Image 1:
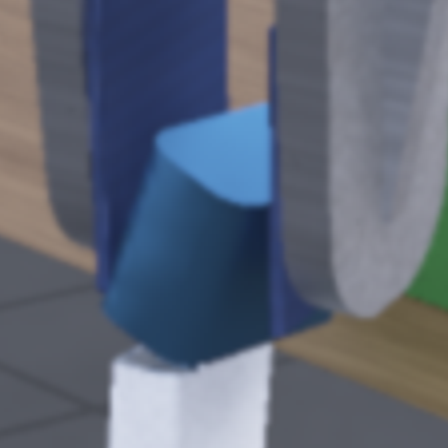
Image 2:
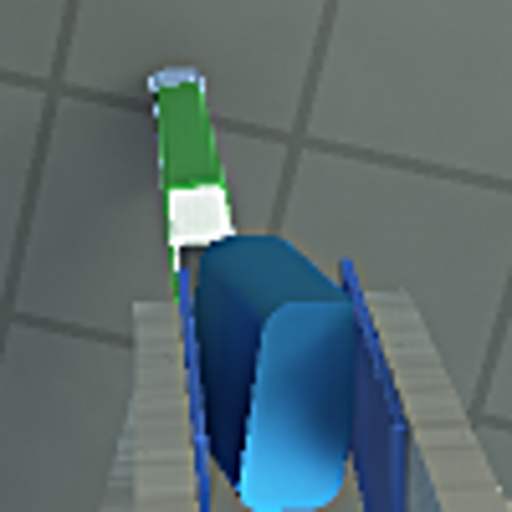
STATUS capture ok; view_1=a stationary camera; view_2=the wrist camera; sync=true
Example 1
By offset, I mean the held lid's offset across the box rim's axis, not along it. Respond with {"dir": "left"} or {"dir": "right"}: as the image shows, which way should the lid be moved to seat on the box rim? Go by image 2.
{"dir": "left"}

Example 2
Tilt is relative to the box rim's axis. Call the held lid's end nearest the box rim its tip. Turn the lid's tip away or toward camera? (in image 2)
away

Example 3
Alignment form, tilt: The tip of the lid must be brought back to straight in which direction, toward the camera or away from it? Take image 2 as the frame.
The tip must be brought back 7° away from the camera.

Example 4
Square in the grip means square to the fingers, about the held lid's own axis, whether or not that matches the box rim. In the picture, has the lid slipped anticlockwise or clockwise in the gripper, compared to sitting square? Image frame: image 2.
clockwise

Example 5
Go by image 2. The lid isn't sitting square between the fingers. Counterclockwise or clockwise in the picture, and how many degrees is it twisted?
Clockwise, 11°

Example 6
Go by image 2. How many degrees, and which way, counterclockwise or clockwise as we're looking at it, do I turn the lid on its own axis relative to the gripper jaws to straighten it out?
11 degrees counterclockwise

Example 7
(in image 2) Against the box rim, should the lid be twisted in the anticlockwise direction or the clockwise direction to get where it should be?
anticlockwise

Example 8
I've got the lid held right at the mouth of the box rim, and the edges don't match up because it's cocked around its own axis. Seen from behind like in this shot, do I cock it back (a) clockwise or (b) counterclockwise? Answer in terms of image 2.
b

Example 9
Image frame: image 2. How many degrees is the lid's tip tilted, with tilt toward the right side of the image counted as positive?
-17°

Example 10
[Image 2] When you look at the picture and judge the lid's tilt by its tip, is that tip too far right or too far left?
The tip is too far left.

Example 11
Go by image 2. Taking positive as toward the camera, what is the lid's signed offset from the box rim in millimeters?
-1.3 mm
